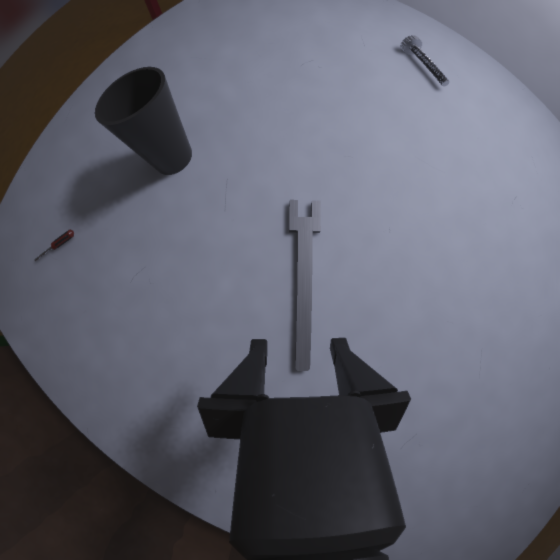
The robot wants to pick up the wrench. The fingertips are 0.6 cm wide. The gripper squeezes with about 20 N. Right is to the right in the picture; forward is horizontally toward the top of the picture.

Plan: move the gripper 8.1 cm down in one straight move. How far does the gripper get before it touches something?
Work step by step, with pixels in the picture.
Path of the gripper's tip: (299, 344) to (292, 330)
Height above the table: 10.3 cm to 2.1 cm
Nothing is in the way.
Answer: All the way
